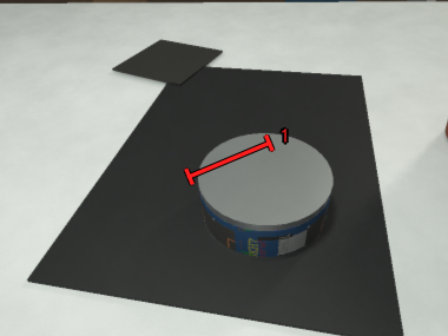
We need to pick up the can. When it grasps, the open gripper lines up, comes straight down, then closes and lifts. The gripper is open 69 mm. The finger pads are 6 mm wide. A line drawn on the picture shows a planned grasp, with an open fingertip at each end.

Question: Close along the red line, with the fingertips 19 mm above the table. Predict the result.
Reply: A finger catches its edge, and pushes it aside.
